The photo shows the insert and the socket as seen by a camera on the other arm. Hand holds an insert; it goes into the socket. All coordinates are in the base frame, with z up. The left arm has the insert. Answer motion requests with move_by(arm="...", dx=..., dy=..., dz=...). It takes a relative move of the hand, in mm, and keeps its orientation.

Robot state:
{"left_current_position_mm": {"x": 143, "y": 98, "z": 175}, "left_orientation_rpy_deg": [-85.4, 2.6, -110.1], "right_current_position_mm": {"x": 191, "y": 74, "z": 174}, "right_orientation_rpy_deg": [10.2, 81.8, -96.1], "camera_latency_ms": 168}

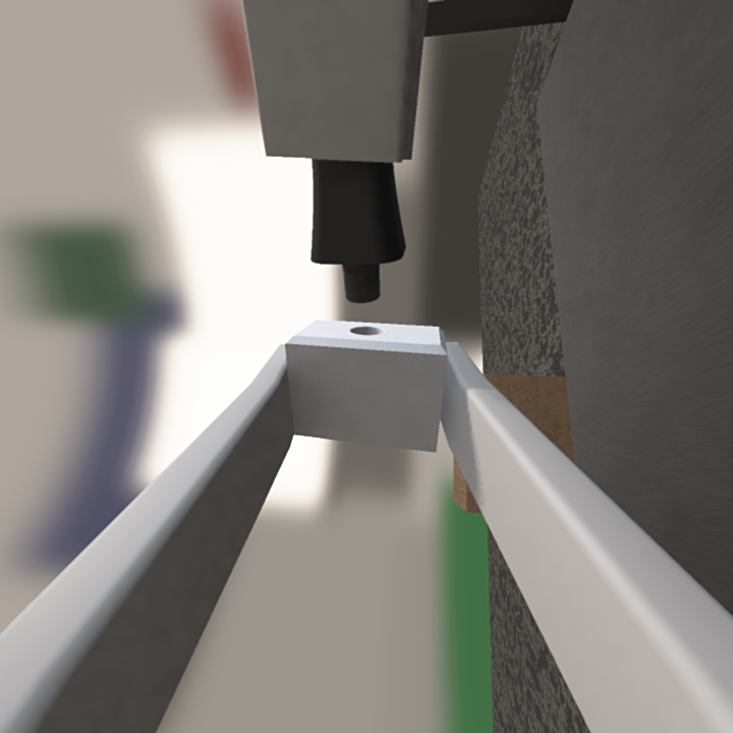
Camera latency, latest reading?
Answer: 168 ms
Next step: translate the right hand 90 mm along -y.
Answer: move_by(arm="right", dx=0, dy=-90, dz=0)
